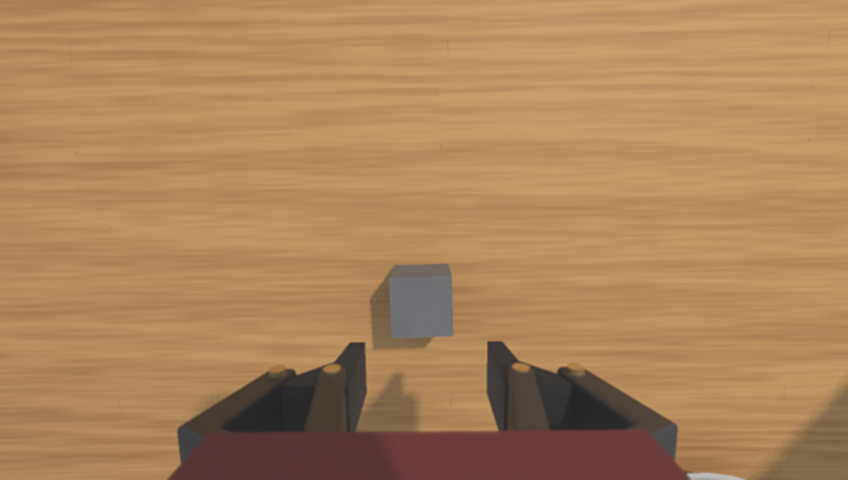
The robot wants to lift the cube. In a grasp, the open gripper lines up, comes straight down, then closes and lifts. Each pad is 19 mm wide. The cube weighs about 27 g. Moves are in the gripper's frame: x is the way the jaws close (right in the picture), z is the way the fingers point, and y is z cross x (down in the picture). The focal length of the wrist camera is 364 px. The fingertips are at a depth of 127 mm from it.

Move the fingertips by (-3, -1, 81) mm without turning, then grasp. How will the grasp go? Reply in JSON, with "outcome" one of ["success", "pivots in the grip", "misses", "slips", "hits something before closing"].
{"outcome": "success"}

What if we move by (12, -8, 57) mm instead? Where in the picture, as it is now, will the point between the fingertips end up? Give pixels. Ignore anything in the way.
(449, 296)

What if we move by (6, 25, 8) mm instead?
(442, 420)

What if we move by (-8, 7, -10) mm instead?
(401, 403)

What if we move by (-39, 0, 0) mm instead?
(313, 368)

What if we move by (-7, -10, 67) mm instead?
(412, 288)

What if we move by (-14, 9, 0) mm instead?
(387, 392)

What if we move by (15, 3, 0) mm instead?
(470, 374)

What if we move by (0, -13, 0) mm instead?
(426, 333)
